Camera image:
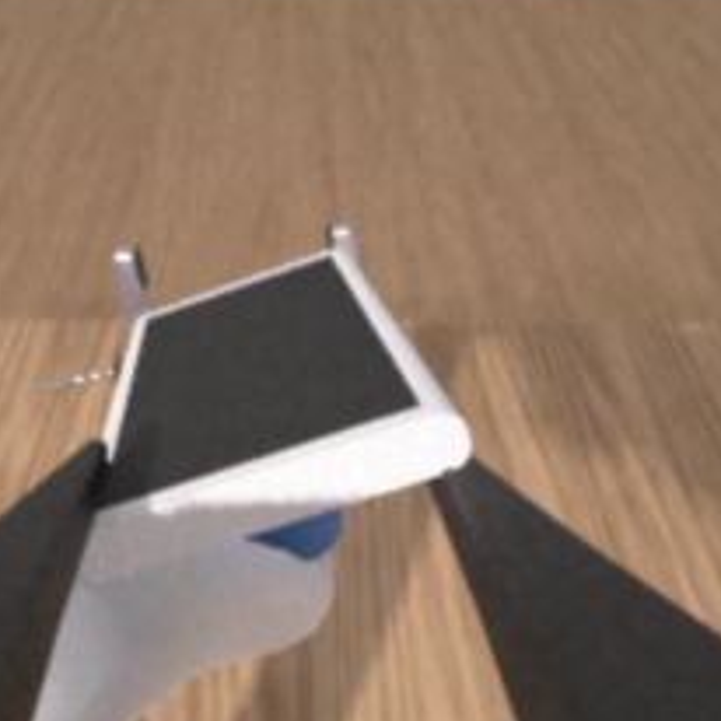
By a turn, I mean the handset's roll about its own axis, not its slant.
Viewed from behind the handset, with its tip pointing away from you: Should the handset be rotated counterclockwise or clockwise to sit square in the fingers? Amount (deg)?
17° clockwise
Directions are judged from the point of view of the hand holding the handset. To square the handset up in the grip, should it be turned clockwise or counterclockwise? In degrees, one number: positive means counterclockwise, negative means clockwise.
-17
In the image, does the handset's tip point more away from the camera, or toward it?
away
